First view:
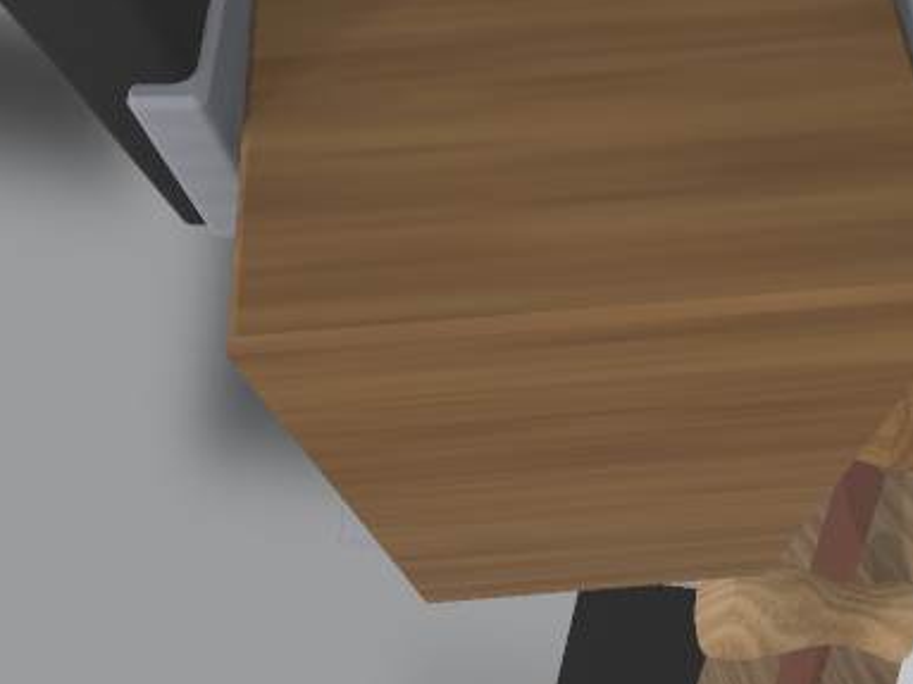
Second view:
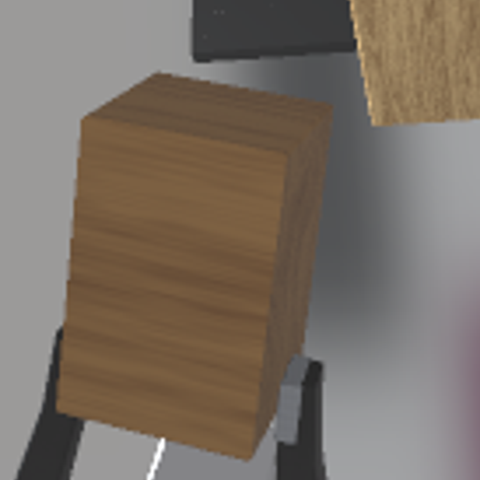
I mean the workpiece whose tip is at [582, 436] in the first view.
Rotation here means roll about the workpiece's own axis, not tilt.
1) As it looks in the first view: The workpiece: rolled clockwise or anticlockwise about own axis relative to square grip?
Anticlockwise
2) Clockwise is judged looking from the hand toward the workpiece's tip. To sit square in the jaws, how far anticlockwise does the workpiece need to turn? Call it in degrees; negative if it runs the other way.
-4
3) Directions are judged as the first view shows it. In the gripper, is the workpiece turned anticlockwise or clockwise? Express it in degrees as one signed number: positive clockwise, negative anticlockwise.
-4
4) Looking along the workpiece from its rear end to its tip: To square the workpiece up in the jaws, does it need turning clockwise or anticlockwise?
Clockwise
